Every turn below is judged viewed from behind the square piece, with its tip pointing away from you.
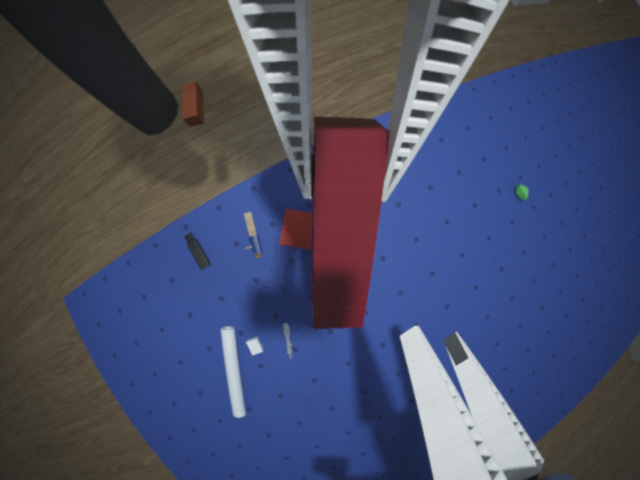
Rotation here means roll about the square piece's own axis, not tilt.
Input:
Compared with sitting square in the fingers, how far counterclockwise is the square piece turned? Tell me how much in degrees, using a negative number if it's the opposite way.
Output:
4
